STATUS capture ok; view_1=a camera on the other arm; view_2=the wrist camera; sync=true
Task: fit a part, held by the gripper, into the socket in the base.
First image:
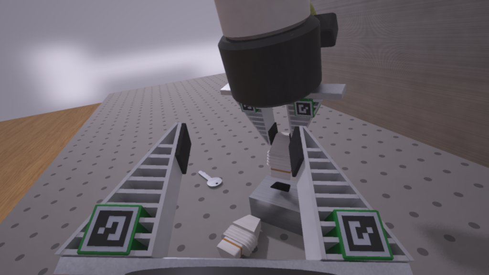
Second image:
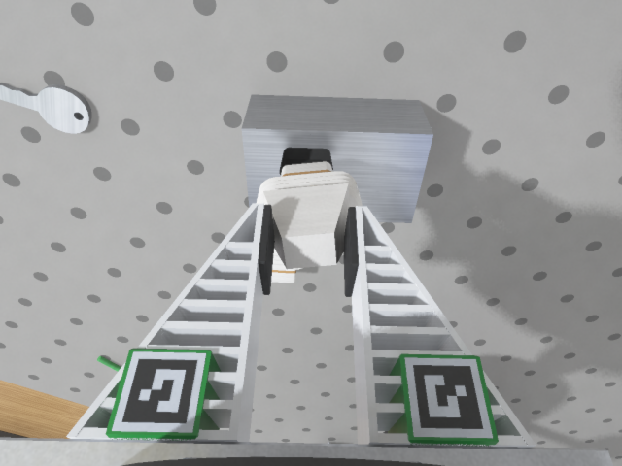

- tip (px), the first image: (281, 176)
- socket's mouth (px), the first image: (281, 186)
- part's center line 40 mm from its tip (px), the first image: (283, 141)
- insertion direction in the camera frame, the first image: [0.12, 0.90, 0.42]
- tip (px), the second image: (307, 179)
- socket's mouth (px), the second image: (306, 162)
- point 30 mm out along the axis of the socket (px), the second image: (304, 210)
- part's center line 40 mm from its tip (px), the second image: (309, 234)
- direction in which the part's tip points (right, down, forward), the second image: [-0.03, -0.50, 0.86]
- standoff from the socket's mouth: 13.0 mm
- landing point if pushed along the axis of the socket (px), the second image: (308, 160)
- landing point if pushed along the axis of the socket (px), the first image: (282, 186)
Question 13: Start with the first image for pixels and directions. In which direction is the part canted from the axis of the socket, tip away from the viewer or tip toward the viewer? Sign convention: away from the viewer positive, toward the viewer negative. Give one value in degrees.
-10
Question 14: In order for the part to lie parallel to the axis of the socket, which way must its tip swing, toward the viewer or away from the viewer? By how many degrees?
away, 10 deg
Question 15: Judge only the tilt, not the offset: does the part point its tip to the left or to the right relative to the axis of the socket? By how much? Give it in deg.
left, 6 deg
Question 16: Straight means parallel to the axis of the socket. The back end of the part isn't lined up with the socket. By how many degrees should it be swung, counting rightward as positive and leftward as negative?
-6°
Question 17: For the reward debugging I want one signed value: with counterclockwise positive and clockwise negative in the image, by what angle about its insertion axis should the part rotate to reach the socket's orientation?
-7°
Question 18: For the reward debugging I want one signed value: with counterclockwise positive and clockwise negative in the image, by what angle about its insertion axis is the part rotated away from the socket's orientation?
7°
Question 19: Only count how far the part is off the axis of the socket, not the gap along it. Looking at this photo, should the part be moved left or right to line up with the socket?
It should be moved left.
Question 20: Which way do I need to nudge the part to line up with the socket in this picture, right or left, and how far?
Left, 1.0 mm
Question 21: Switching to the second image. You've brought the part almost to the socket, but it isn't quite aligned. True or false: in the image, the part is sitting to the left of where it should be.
False
